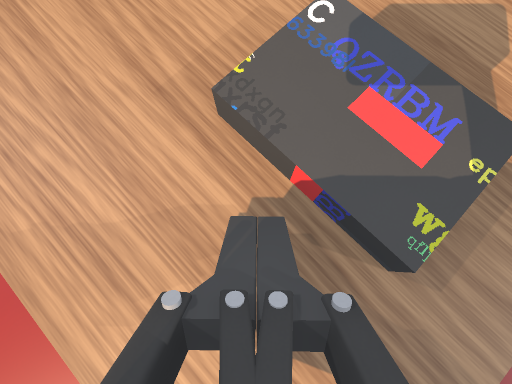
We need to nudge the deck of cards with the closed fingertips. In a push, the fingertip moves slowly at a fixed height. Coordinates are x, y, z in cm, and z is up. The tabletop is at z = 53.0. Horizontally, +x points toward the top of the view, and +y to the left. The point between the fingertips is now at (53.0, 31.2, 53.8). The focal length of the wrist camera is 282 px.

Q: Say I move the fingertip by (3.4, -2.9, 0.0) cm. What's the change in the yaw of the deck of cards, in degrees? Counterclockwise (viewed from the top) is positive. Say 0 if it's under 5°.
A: 0

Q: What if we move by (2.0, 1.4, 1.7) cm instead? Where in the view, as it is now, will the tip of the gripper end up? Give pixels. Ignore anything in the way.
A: (215, 162)

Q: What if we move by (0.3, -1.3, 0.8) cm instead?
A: (295, 217)

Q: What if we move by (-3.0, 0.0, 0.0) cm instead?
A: (257, 317)

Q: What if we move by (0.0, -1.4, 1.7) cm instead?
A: (300, 223)
